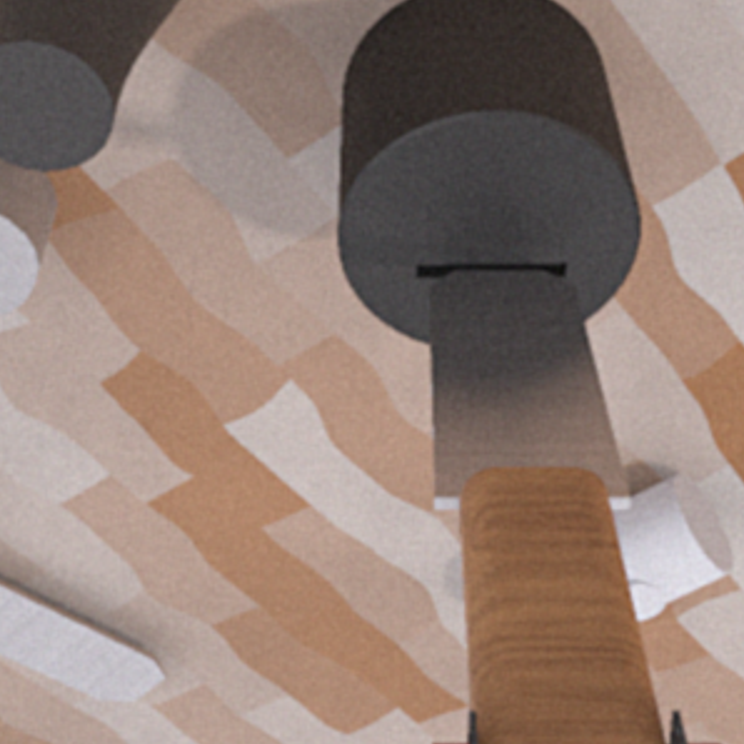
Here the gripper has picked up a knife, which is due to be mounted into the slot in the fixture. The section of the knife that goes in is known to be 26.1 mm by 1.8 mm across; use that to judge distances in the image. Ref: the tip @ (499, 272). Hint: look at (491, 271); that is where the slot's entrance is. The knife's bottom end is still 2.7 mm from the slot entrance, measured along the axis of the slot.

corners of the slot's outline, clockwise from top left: (416, 265), (566, 263), (565, 278), (416, 279)
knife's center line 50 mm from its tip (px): (518, 410)
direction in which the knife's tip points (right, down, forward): [0.00, -0.42, 0.91]
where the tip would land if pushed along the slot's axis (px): (498, 263)
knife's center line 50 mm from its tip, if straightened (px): (522, 475)
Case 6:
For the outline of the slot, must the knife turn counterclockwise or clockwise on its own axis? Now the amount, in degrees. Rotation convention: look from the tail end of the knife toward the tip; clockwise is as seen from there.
0°
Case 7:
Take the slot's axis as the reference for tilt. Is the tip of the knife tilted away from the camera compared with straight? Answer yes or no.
yes
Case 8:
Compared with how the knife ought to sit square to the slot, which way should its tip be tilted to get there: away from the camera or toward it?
Toward it
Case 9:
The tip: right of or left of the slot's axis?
right
